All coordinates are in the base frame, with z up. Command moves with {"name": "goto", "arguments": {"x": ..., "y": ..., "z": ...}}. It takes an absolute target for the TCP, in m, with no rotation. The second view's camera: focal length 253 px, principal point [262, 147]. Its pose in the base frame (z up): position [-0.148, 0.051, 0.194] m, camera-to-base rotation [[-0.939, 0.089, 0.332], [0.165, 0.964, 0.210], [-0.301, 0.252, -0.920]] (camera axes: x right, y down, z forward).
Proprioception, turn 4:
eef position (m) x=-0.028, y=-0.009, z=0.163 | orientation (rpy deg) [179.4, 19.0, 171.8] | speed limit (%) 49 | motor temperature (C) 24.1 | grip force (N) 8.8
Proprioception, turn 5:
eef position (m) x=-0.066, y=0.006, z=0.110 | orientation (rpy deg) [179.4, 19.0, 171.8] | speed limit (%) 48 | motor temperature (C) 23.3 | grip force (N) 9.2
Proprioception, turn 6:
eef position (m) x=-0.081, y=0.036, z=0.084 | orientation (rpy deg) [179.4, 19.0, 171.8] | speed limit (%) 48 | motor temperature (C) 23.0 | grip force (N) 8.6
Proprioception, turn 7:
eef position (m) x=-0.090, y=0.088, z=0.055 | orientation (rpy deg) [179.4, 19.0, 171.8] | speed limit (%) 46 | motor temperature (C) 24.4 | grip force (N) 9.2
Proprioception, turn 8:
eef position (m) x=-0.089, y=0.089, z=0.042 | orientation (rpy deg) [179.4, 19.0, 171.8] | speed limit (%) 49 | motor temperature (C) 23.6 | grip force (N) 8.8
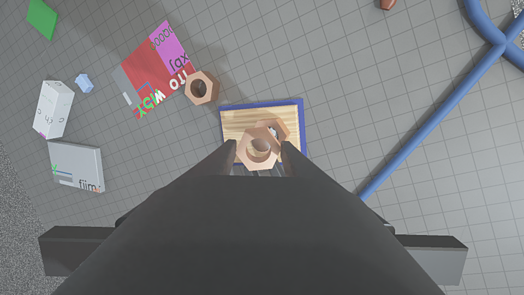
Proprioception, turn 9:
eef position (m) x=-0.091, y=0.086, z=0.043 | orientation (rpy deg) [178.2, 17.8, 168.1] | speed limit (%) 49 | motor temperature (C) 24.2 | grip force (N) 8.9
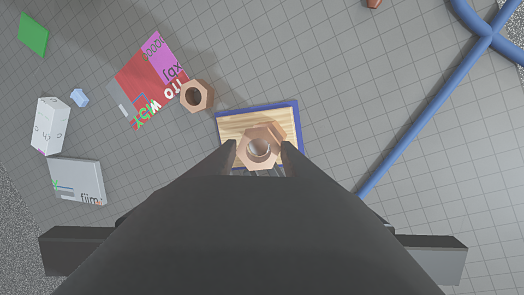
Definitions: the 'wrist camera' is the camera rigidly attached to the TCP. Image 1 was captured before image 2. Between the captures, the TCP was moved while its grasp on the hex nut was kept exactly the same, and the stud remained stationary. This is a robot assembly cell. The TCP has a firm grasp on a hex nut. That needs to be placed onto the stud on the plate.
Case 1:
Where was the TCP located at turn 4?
x=-0.028, y=-0.009, z=0.163
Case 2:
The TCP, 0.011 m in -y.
{"name": "goto", "arguments": {"x": -0.091, "y": 0.075, "z": 0.043}}
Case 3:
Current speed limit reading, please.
49%
